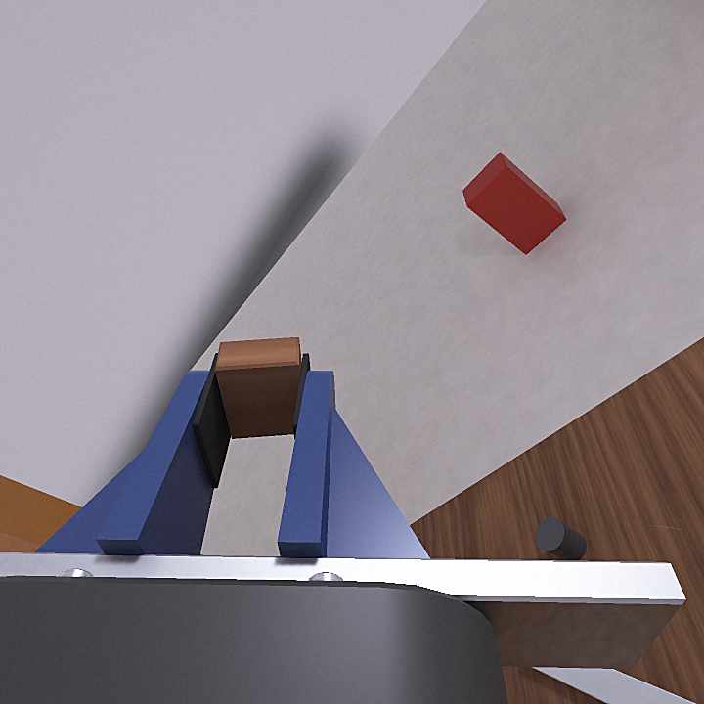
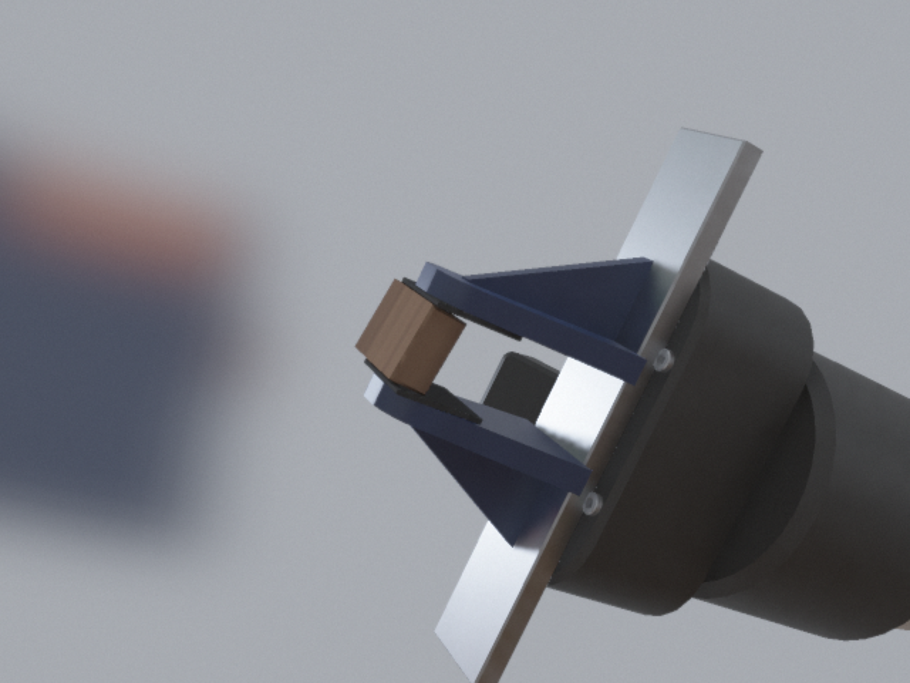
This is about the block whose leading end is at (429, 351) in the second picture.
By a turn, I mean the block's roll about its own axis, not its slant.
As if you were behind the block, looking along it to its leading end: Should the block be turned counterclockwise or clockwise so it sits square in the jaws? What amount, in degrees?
6° clockwise
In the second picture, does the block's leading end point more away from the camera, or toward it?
Toward
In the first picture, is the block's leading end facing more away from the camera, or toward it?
Away
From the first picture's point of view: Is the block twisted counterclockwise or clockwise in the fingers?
Counterclockwise
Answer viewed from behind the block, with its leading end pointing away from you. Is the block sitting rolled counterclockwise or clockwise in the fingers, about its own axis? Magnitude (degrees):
6° counterclockwise
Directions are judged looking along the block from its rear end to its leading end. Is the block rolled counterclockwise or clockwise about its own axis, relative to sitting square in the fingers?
Counterclockwise
